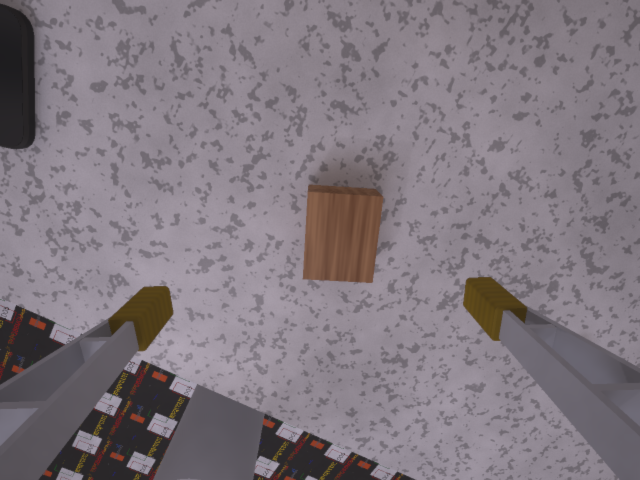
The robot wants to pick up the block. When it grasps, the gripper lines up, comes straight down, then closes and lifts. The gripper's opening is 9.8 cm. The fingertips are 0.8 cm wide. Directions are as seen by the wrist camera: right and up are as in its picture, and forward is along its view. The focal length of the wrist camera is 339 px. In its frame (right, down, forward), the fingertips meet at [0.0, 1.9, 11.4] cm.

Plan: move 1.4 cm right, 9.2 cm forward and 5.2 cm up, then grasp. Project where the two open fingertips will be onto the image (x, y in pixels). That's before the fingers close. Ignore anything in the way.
[262, 188] and [423, 183]

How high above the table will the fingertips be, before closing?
1.8 cm

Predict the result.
It slips out as the fingers close.

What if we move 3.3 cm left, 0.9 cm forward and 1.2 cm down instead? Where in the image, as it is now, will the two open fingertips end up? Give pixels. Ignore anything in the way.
[90, 329] and [361, 321]

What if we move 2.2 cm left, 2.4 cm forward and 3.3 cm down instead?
[143, 371] and [385, 364]

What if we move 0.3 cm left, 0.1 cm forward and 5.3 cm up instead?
[164, 142] and [452, 135]

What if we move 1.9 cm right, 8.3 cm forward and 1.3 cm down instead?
[267, 297] and [435, 292]

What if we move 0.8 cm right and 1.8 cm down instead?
[195, 353] and [486, 345]

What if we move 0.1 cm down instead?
[172, 304] and [463, 296]

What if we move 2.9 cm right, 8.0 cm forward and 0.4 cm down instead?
[284, 283] and [455, 278]
